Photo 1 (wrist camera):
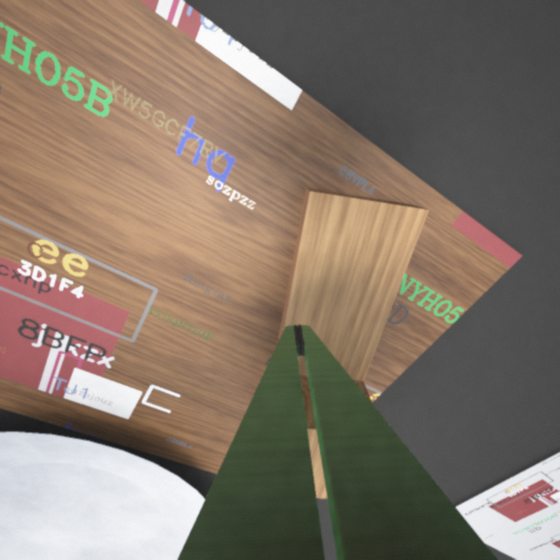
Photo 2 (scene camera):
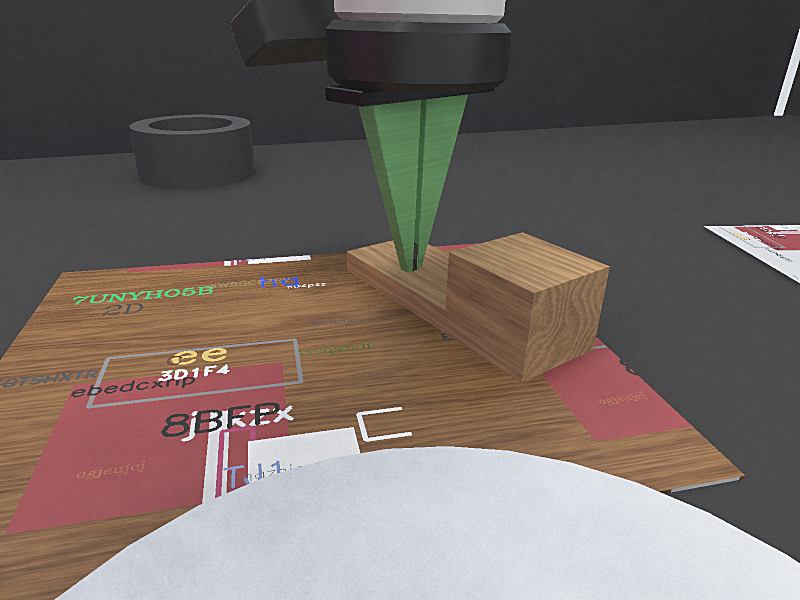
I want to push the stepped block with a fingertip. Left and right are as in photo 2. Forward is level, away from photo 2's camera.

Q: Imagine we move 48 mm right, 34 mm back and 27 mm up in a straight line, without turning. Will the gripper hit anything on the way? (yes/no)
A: yes
